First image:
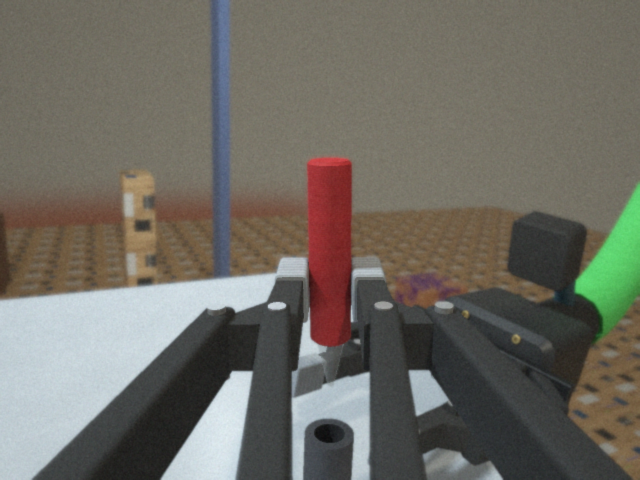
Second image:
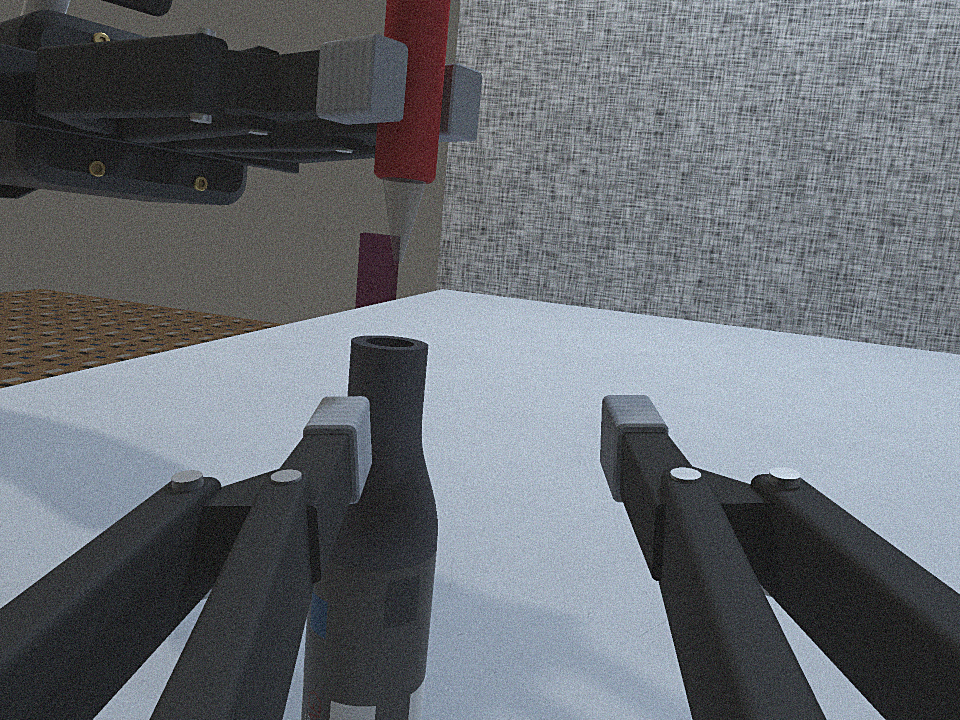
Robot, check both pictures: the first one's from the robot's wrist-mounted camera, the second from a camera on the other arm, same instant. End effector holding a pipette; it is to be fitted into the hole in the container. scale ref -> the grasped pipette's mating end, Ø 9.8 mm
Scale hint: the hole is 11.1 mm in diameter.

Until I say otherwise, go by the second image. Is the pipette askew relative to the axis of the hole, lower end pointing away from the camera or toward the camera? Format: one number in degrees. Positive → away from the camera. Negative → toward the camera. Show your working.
If it were straight, the pipette would be seen about 86° from end-on
It's seen about 89° from end-on
Its top leans 89 - 86 = 3° away from the camera, so its lower end points toward the camera
So: -3

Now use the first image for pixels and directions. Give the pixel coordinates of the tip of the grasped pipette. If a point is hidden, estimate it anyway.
[330, 385]

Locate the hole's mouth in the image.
[329, 433]

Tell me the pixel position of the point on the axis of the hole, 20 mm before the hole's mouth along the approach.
[331, 382]

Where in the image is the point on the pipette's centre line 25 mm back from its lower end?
[330, 319]

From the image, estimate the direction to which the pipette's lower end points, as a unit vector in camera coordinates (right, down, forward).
[0.00, 0.96, 0.26]

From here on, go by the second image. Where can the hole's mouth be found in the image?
[390, 342]

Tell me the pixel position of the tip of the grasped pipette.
[397, 261]

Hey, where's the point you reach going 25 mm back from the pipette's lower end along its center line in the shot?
[406, 149]

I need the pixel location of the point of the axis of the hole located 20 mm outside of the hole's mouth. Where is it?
[396, 256]

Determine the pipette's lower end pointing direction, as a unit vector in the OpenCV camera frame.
[-0.09, 0.99, 0.12]

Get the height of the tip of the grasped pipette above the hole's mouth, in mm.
18.9 mm

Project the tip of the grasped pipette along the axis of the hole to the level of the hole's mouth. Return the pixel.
[391, 342]

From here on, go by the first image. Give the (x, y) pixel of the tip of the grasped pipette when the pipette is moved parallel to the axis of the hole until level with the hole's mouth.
[328, 432]
